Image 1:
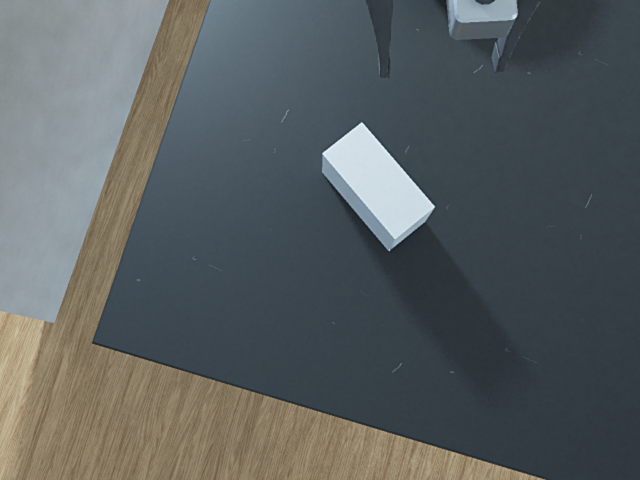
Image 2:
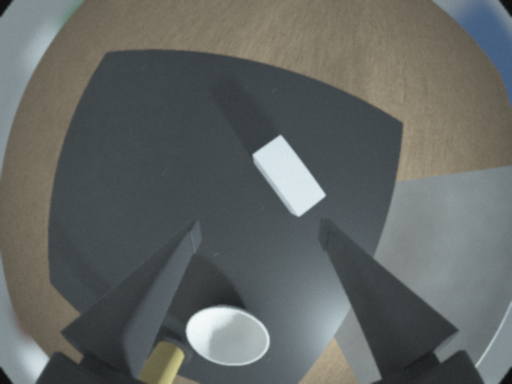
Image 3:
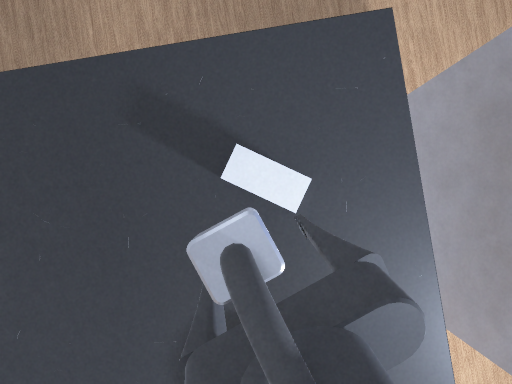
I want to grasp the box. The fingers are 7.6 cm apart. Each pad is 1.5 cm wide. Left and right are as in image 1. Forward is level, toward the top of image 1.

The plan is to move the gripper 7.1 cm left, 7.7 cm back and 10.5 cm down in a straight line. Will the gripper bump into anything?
No.
